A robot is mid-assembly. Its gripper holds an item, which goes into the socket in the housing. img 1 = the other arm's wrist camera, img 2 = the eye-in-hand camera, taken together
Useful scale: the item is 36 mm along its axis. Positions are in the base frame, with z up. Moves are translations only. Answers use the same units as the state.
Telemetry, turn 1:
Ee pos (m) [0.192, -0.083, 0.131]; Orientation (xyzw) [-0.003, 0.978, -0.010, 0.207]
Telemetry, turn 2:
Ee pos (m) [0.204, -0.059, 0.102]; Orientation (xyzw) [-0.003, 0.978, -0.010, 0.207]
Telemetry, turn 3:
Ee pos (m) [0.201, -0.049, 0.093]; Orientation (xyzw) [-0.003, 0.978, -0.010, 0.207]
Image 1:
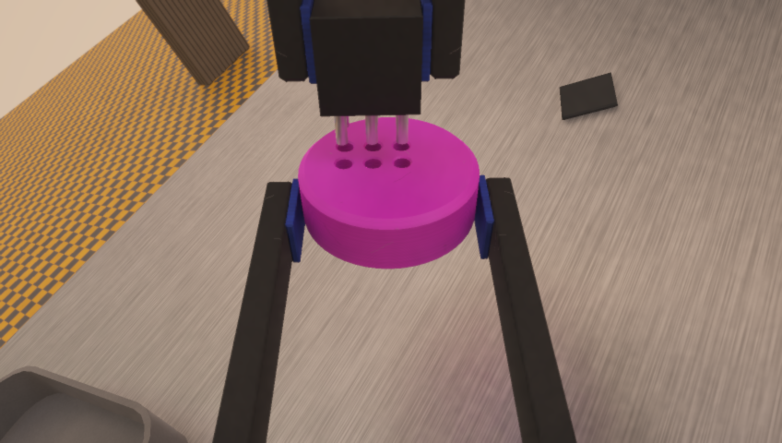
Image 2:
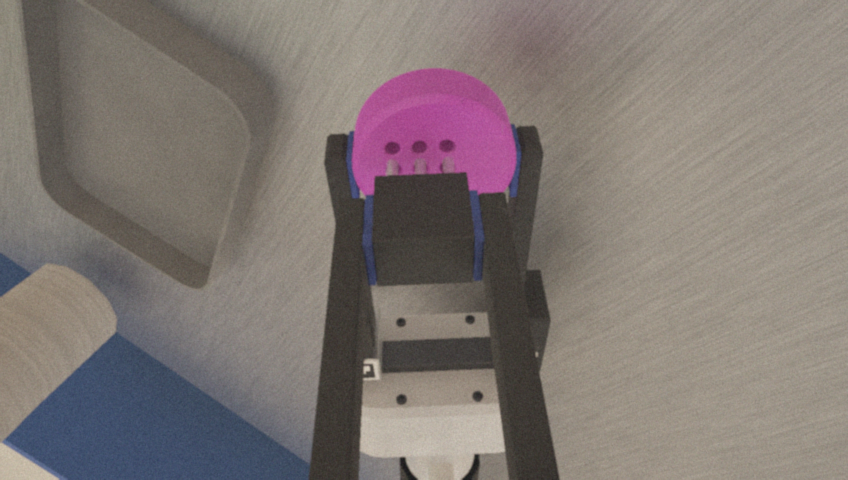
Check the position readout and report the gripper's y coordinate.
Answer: -0.049 m
